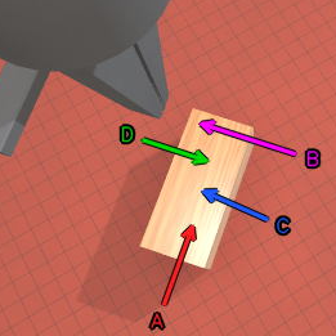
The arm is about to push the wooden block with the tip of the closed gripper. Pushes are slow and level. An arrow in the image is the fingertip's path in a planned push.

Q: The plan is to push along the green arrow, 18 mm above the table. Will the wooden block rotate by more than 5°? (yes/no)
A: yes
